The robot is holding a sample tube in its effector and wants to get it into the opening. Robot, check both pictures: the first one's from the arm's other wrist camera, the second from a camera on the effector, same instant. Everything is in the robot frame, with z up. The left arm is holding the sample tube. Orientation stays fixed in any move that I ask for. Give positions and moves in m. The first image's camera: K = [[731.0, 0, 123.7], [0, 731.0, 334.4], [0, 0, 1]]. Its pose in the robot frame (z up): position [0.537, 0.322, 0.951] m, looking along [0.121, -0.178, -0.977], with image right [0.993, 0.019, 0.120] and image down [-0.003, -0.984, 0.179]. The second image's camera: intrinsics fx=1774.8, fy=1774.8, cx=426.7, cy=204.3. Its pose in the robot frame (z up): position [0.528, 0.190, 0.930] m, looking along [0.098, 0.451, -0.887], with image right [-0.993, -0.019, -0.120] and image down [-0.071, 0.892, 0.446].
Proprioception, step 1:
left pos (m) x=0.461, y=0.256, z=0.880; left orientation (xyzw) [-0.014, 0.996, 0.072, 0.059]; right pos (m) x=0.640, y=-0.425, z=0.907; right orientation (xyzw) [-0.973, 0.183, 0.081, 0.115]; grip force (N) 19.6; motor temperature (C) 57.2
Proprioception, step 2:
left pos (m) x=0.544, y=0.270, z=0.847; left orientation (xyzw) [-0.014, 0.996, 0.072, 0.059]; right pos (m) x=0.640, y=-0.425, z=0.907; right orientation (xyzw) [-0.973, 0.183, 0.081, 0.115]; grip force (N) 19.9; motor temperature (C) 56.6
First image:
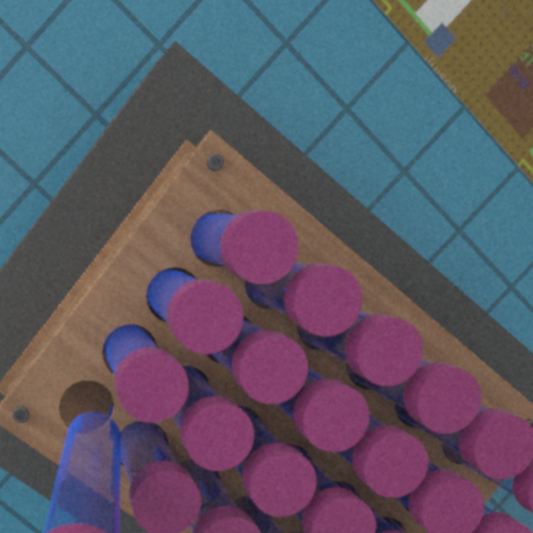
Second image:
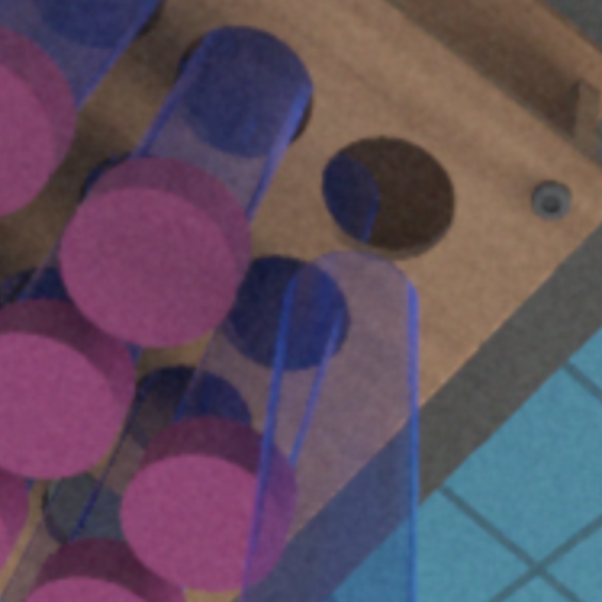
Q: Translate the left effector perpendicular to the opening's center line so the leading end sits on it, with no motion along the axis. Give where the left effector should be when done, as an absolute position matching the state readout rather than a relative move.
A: x=0.544, y=0.270, z=0.847
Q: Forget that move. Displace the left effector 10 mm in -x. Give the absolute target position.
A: x=0.534, y=0.270, z=0.847
